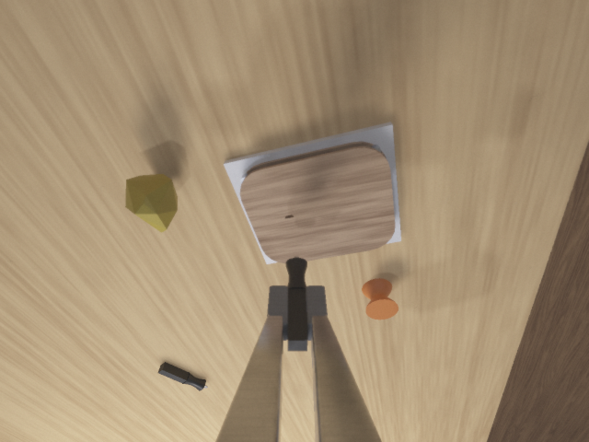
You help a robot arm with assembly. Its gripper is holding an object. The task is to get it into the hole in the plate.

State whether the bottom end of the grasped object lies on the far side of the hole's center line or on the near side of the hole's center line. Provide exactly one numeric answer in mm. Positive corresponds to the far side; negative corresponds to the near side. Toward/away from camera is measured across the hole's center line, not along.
11.4
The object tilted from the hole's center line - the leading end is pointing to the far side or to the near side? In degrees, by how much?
0°
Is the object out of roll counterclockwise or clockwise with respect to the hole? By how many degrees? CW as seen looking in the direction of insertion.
Unclear from this view: somewhere between 28° clockwise and 4° counterclockwise. I'd look again from closer, or from another side.
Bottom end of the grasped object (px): (296, 257)
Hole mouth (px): (289, 216)
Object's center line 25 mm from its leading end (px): (296, 295)
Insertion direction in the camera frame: [0.02, -0.60, 0.80]
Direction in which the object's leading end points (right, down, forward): [0.00, -0.60, 0.80]
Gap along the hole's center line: 19.1 mm
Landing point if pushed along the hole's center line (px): (297, 233)
